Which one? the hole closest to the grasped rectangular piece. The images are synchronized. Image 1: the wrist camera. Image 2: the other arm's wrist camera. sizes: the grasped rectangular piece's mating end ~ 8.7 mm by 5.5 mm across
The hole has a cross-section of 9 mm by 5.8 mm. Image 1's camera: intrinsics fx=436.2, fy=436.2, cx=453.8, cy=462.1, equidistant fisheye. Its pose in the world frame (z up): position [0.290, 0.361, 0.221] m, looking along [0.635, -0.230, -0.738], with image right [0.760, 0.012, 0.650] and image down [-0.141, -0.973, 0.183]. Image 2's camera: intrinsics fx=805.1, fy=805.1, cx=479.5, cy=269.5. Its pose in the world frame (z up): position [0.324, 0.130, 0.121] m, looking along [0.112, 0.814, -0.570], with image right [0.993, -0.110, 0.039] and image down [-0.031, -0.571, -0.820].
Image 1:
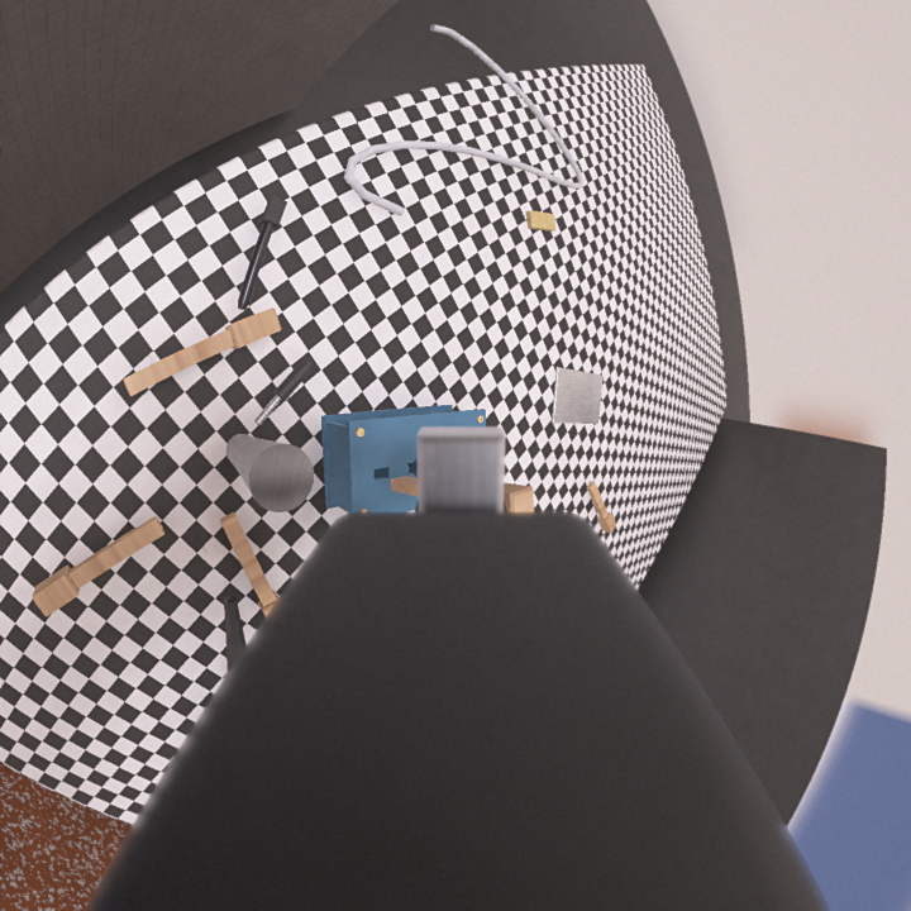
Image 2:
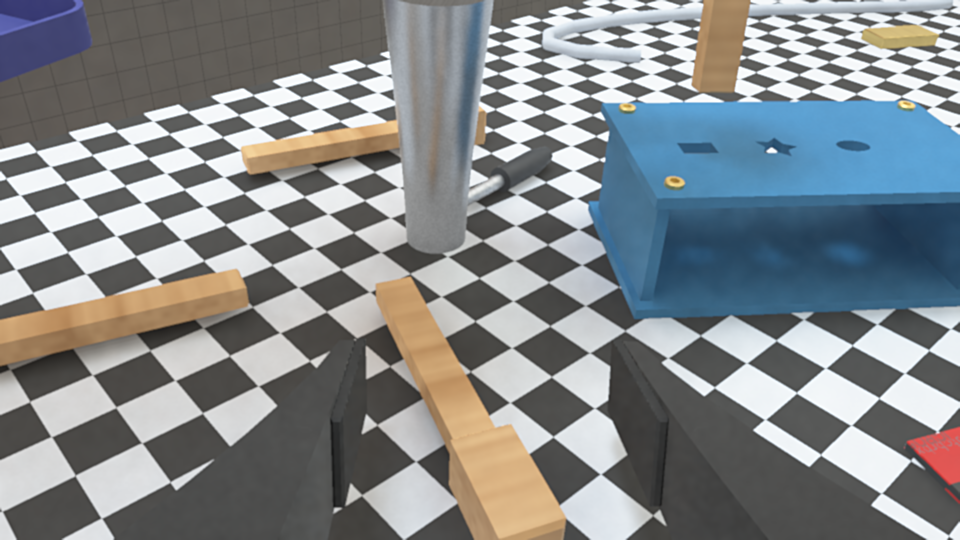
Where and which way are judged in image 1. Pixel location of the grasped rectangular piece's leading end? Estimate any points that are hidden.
(398, 483)
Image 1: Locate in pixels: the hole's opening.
(381, 473)
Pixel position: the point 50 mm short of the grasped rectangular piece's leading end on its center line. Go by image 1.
(467, 496)
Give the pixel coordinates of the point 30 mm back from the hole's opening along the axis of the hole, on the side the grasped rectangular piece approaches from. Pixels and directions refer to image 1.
(415, 486)
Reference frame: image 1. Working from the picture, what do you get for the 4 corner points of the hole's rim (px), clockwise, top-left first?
(373, 469), (388, 466), (389, 477), (374, 480)
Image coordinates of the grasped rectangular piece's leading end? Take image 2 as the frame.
(712, 90)
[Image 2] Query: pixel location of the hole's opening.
(697, 148)
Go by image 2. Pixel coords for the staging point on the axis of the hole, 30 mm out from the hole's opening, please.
(723, 28)
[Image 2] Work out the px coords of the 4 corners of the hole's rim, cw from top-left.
(676, 143), (711, 142), (719, 153), (684, 153)
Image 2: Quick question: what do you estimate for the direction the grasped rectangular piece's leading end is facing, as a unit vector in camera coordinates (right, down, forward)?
[-0.02, 0.88, 0.47]
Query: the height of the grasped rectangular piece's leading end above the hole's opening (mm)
15.7 mm
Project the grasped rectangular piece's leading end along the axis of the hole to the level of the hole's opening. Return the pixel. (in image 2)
(699, 150)
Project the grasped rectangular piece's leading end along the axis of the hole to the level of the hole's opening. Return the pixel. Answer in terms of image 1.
(381, 476)
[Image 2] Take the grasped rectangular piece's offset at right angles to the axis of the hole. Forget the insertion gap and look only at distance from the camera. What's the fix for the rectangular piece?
Move it away from the camera.
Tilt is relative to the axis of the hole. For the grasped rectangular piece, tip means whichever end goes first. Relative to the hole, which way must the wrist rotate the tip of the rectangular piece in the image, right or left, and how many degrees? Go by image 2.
Left, 2.8 degrees
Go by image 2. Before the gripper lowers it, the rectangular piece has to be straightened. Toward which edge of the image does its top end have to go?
Right
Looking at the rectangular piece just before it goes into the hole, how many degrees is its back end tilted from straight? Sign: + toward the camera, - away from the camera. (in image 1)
+3.1°
